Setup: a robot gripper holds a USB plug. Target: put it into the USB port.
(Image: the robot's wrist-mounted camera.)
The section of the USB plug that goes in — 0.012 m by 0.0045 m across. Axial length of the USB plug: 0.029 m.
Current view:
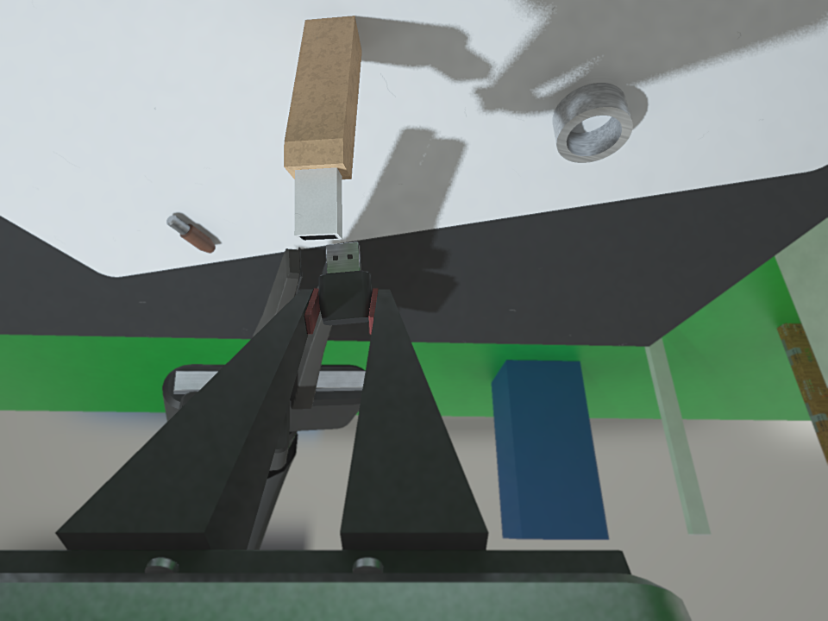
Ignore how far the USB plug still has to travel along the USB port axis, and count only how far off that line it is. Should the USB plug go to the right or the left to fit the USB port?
It should go to the left.

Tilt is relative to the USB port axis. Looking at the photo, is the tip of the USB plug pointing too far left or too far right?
It's pointing too far left.

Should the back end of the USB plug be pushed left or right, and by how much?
Left, 3°

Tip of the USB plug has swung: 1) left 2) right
1

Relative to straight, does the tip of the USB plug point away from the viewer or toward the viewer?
away

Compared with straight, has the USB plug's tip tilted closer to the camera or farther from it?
Farther from the camera.

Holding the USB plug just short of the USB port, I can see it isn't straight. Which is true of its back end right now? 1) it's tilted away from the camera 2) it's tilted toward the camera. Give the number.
2

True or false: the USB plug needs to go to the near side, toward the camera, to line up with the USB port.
True
